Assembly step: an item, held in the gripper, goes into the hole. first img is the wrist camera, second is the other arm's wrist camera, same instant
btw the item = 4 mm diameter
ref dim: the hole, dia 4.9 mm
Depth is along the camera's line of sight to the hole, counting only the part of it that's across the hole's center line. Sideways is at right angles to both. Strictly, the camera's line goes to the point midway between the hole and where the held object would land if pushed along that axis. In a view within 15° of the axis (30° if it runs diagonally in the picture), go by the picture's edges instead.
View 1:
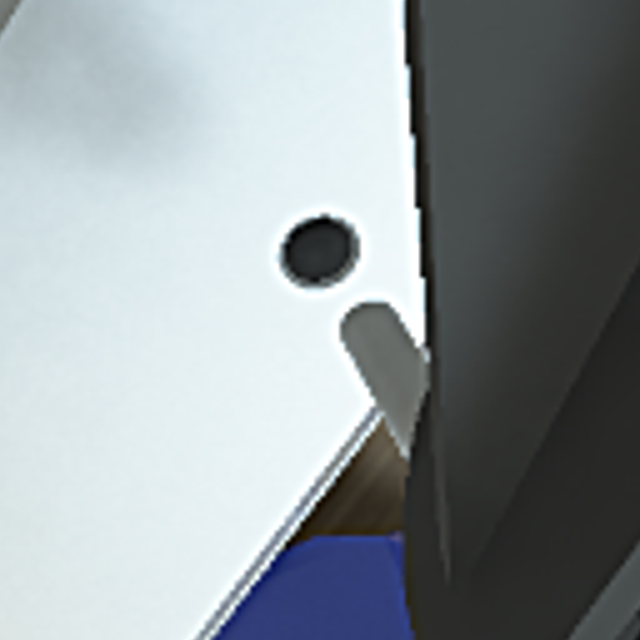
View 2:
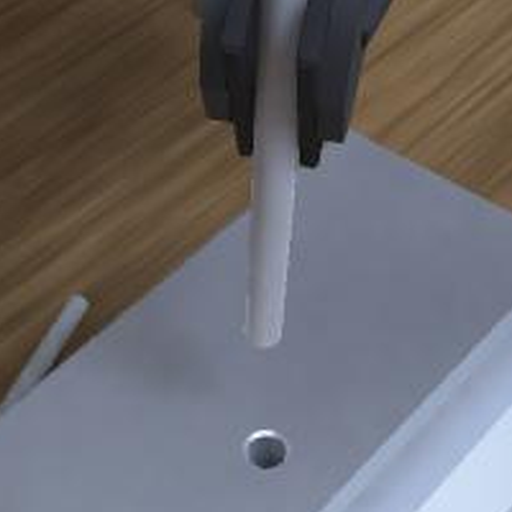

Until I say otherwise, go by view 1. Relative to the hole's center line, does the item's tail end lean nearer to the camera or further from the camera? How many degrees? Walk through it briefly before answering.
If it were straight, the item would be seen about 26° from end-on
It's seen about 32° from end-on
Its tail end leans 32 - 26 = 6° further from the camera, so its tip points nearer to the camera
Answer: Further, 6 degrees

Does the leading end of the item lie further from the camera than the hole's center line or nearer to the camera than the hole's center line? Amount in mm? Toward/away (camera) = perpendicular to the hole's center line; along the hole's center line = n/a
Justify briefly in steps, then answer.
View 1: tip at (369, 326), hole at (319, 252)
View 2: tip at (263, 333), hole at (266, 449)
Let g be the gap along the axis, d the offset away from view 1's camera, and s the offset to the right in view 1
s ≈ 0.8 mm
In view 1 it looks 5.9 mm out along the axis: 0.41 g + 0.91 d = 5.9
In view 2 it looks 12.8 mm out along the axis: 0.59 g - 0.77 d + 0.24 s = 12.8
Solving: g = 18.8 mm, d = -2.0 mm
Answer: Nearer, 2.0 mm

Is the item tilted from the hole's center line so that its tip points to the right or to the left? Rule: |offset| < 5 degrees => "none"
none
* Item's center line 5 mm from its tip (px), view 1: (389, 362)
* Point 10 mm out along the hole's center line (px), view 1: (344, 304)
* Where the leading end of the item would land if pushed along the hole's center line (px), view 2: (267, 436)
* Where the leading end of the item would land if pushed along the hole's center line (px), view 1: (319, 226)

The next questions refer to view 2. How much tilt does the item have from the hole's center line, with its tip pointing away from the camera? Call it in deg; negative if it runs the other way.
6

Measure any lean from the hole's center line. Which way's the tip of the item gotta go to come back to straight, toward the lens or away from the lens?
Toward
